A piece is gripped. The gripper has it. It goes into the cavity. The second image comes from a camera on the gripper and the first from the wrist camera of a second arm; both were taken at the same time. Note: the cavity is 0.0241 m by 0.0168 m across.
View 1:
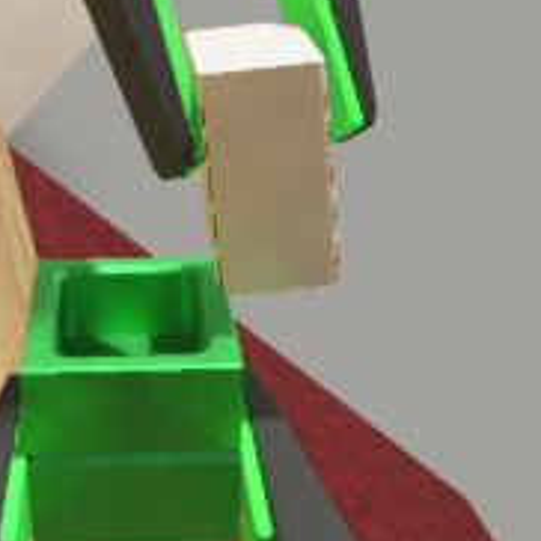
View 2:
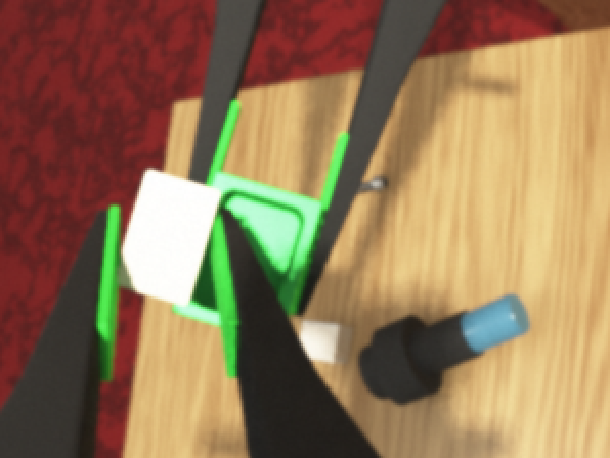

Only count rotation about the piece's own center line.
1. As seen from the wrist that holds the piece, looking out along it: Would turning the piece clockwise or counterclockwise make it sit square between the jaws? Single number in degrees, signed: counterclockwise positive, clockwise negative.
18

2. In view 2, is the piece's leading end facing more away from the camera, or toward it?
away

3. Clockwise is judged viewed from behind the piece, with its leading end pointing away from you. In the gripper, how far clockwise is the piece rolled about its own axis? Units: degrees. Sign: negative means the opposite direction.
18
